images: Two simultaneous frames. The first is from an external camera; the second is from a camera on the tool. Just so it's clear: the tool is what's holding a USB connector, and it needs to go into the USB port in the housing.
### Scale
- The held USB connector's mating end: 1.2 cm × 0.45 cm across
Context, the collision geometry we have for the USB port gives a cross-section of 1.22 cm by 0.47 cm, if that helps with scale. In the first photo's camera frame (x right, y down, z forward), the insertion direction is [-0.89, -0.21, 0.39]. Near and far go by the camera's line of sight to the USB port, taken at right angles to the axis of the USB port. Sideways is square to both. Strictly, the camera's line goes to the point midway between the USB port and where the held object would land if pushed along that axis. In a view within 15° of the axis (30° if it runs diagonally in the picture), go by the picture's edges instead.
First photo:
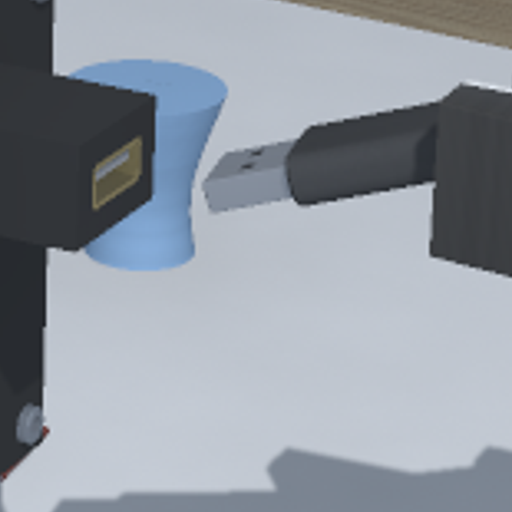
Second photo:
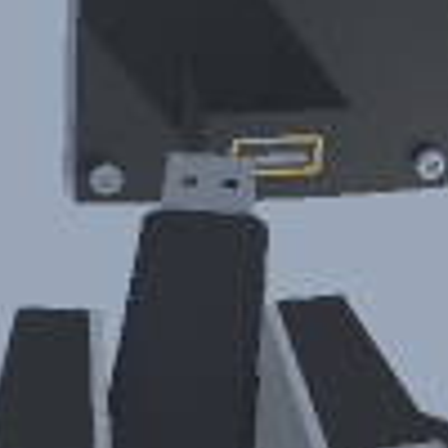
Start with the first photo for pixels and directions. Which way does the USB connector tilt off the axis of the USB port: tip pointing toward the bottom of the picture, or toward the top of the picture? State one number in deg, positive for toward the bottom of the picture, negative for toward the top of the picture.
22
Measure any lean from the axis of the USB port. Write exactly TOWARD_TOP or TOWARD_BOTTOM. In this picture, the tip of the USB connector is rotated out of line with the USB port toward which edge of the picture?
TOWARD_BOTTOM
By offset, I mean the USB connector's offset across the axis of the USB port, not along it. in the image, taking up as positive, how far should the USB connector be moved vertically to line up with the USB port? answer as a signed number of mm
-1.4 mm
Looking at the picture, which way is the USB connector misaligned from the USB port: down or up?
Up
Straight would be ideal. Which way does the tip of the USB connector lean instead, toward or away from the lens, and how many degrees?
Toward the lens, 3°
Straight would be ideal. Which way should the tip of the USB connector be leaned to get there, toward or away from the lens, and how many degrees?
Away from the lens, 3°
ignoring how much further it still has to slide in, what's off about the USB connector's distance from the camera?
it's too far
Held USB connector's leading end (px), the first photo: [216, 183]
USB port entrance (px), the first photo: [116, 173]
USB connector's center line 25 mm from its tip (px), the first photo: [396, 148]
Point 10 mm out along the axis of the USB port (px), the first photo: [186, 187]
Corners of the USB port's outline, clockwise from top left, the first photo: [95, 170], [138, 141], [137, 175], [94, 204]
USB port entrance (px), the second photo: [276, 156]
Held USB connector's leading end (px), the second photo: [212, 165]
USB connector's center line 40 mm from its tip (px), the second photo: [181, 405]
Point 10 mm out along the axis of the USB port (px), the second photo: [290, 185]
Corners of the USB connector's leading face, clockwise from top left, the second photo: [169, 151], [257, 156], [254, 179], [168, 173]
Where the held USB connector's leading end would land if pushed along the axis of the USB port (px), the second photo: [203, 139]
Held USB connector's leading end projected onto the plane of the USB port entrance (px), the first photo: [153, 169]
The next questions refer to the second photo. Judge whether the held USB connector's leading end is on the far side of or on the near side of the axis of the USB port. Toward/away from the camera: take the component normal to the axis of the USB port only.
Near side
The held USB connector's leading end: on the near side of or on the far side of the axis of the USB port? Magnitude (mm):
Near side, 7.3 mm
